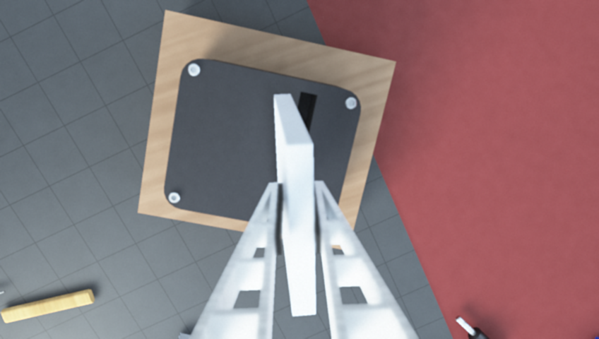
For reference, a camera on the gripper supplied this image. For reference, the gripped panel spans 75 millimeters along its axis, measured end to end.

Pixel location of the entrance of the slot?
[297, 149]
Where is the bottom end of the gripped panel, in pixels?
[284, 153]
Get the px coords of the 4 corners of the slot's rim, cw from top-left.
[300, 91], [317, 95], [293, 203], [277, 200]
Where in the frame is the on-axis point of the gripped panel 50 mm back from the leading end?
[294, 199]
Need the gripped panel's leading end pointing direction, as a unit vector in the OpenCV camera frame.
[-0.09, -0.33, 0.94]
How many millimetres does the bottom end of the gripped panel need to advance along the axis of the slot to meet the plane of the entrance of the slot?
Hard to tell from nearly end-on: about 6 to 27 mm. A look from the side would help.
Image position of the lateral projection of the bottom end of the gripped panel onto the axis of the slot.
[298, 155]
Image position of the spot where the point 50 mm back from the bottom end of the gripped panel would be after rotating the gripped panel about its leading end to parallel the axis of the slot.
[286, 184]
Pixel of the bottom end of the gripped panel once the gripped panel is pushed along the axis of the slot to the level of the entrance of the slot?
[284, 147]
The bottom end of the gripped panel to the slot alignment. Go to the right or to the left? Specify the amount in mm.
Right, 6.0 mm
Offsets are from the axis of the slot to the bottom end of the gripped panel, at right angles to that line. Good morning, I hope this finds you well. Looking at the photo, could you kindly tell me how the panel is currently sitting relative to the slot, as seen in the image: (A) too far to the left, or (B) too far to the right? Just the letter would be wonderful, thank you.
A
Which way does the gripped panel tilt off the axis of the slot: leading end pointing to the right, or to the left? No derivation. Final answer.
Left
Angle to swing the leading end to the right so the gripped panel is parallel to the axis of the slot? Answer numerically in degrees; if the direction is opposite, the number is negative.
3
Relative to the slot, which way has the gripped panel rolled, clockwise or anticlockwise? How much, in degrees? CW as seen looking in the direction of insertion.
Anticlockwise, 14°
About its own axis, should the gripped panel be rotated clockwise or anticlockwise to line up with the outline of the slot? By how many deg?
Clockwise, 14°
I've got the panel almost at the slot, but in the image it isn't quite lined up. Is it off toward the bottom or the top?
top
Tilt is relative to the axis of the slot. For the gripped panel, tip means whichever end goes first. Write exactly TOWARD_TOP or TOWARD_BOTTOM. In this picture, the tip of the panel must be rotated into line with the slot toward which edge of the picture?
TOWARD_BOTTOM
